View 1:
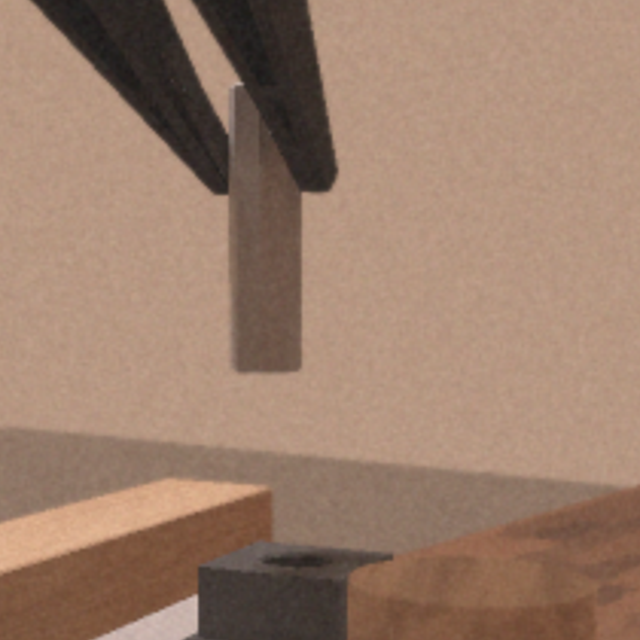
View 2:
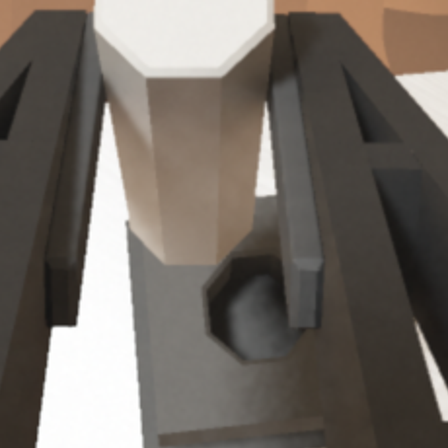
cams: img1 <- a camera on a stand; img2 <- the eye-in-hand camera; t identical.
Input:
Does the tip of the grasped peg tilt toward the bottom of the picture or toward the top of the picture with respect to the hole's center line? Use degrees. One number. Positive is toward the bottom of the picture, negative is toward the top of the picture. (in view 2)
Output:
0.7
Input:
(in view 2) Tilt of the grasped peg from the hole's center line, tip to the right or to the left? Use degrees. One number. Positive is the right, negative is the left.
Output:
1.0
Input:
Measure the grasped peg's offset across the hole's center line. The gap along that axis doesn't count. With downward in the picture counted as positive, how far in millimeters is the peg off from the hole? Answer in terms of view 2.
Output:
-2.6 mm
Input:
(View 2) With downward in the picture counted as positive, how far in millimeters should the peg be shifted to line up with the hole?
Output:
+2.6 mm
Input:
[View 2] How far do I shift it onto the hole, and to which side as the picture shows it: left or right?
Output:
7.7 mm to the right
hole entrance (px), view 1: [297, 559]
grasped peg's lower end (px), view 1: [265, 371]
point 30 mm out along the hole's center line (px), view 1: [298, 377]
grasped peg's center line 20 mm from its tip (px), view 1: [264, 250]
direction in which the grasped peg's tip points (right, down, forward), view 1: [0.01, 0.99, 0.11]
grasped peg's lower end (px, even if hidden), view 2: [191, 206]
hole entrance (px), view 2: [259, 305]
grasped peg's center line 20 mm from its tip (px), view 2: [189, 133]
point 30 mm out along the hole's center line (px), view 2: [275, 236]
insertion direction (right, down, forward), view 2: [-0.03, 0.45, 0.89]
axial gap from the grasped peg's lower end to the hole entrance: 30.5 mm
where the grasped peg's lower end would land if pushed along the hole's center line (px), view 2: [189, 280]
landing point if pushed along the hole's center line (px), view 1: [264, 552]
